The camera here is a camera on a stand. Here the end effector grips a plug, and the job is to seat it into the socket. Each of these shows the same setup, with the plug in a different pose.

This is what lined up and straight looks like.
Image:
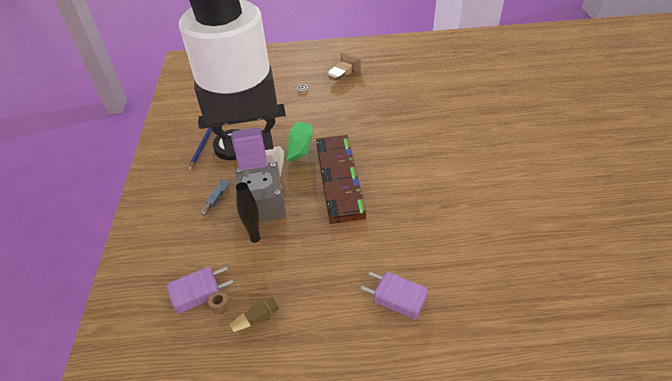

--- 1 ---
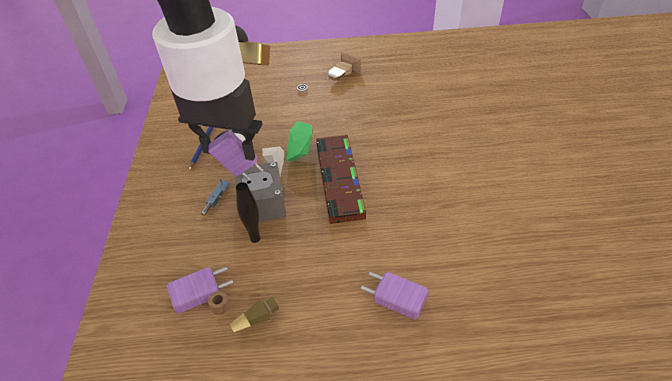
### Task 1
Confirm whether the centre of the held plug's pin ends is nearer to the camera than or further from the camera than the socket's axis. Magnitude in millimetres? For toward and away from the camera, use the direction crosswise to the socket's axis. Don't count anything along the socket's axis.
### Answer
Further, 0.2 mm

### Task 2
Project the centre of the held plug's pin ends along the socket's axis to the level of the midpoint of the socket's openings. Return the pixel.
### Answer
(257, 180)

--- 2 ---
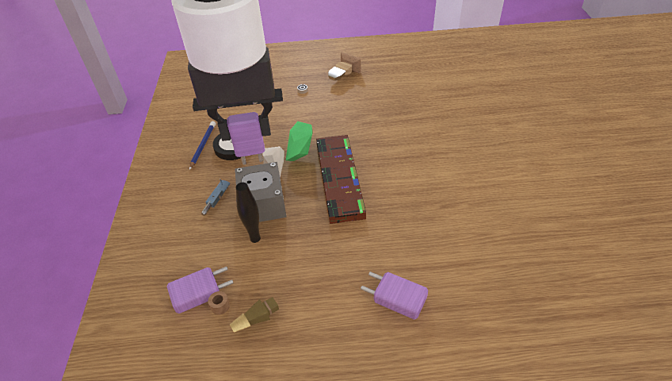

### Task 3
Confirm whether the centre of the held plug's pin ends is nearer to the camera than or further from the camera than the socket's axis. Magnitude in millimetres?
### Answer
Nearer, 0.2 mm

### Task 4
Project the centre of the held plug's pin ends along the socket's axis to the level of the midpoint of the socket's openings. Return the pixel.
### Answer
(257, 180)

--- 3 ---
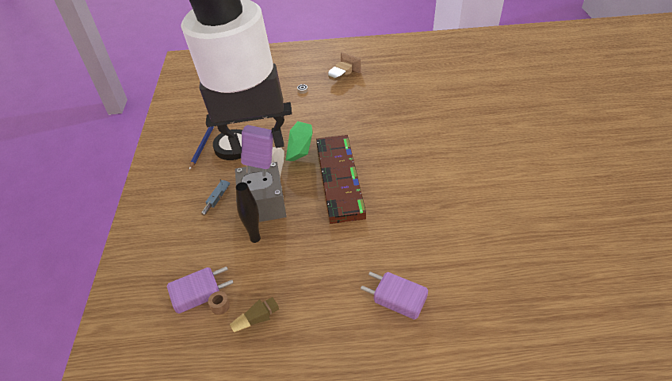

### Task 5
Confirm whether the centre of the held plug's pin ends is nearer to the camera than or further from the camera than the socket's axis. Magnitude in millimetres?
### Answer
Further, 2.2 mm

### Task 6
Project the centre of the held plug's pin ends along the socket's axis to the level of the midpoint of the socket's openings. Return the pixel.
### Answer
(257, 179)

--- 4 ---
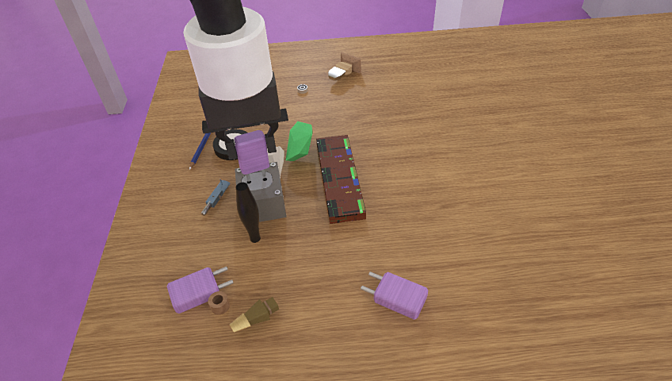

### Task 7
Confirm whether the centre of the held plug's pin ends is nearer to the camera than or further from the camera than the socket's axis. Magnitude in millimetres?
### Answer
Further, 3.3 mm

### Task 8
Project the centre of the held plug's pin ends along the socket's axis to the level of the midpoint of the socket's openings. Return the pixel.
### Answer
(256, 178)

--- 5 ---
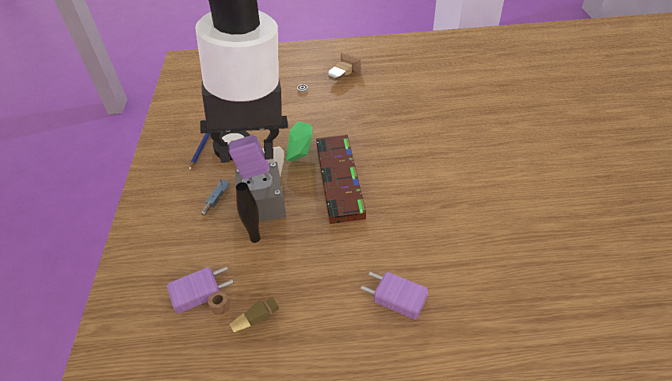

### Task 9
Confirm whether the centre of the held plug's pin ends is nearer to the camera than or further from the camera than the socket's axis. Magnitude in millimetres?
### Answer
Nearer, 5.5 mm

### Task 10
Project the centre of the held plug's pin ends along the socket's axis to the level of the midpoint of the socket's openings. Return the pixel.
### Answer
(261, 183)

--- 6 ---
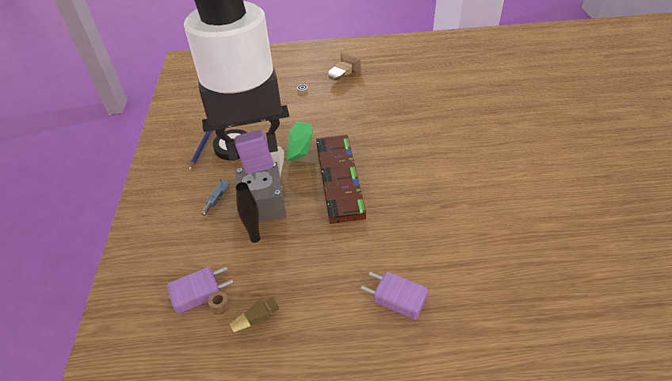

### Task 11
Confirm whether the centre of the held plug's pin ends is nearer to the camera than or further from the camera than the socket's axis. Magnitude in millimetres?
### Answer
Nearer, 2.6 mm

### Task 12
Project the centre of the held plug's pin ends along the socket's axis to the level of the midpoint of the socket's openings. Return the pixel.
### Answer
(264, 180)

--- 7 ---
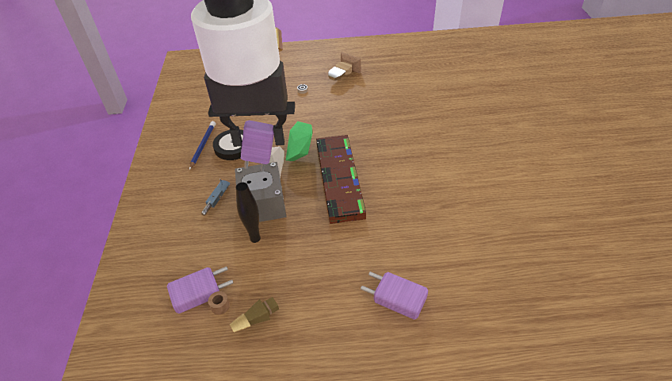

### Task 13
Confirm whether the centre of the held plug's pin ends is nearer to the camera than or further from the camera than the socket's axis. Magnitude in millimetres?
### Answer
Further, 5.9 mm

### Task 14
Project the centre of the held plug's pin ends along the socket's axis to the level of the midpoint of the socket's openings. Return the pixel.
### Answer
(255, 177)
